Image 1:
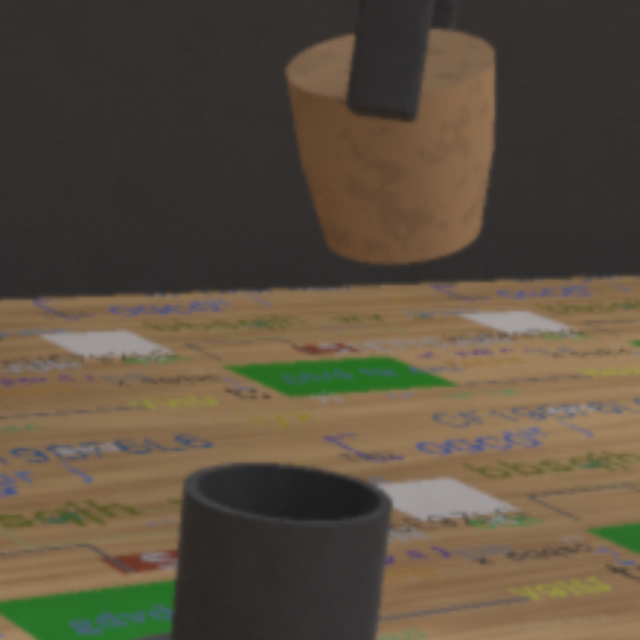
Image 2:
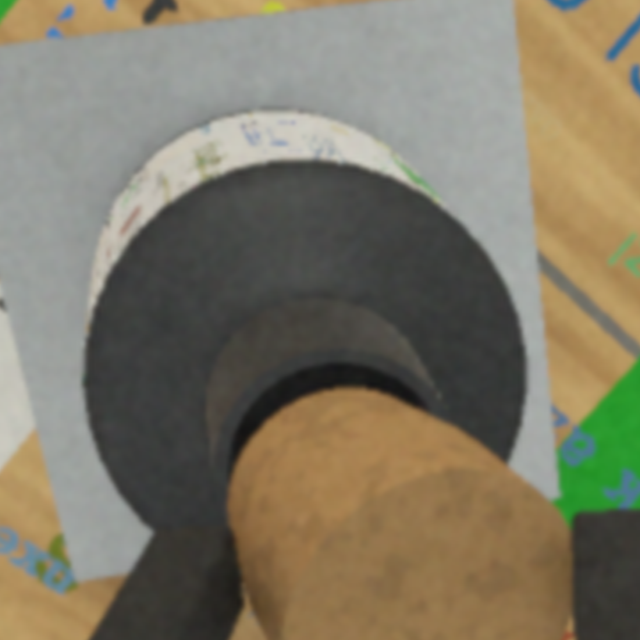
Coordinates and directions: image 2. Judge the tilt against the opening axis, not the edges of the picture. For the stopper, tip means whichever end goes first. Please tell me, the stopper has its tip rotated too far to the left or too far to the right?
Too far to the left.

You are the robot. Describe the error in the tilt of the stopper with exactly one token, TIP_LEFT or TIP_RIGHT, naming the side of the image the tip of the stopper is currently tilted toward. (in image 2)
TIP_LEFT

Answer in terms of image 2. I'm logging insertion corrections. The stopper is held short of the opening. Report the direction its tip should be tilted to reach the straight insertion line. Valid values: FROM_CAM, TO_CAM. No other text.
FROM_CAM

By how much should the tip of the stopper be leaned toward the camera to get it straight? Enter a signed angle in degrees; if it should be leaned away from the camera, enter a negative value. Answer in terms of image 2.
-11°

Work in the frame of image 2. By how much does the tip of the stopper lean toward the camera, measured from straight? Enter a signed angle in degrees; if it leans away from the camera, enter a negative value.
11°

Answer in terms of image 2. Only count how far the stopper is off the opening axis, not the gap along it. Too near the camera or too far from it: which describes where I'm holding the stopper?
Too near the camera.

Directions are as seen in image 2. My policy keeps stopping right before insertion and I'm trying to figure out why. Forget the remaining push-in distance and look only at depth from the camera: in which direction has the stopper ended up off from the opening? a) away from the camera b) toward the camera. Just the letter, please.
b

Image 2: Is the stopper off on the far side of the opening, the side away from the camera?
No

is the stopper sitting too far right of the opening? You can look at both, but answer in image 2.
no
